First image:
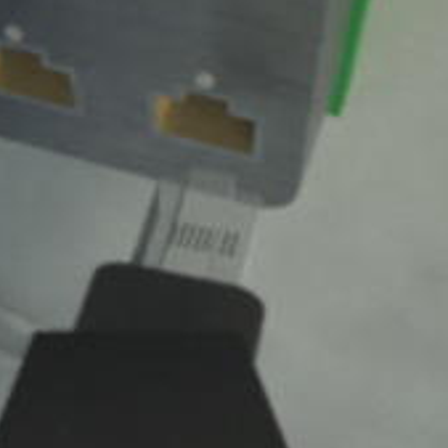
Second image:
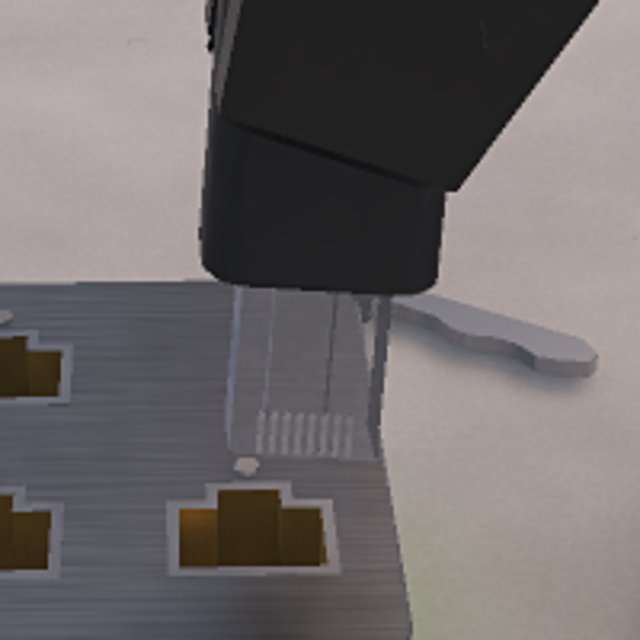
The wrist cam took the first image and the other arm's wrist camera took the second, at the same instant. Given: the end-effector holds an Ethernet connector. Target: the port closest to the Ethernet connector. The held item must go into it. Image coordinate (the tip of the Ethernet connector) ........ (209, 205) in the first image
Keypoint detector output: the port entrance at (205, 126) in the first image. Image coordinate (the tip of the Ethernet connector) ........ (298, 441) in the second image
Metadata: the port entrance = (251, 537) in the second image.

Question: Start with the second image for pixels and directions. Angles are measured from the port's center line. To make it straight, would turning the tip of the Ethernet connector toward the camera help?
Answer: No

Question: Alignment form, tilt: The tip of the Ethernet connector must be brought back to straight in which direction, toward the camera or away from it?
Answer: The tip must be brought back 13° away from the camera.

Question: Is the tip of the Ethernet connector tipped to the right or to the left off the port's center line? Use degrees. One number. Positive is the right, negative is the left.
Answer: -4

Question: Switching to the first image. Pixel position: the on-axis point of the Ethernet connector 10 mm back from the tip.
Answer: (189, 272)

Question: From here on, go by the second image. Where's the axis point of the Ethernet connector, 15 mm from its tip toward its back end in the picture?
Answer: (315, 263)

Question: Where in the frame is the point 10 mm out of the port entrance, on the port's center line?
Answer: (252, 438)

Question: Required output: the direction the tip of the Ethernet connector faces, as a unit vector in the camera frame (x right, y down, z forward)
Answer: [-0.07, 0.98, 0.18]

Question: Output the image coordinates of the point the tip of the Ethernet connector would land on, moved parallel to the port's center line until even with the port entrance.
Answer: (297, 537)

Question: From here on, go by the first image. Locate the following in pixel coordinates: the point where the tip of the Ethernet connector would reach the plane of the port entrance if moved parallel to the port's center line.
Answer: (235, 134)
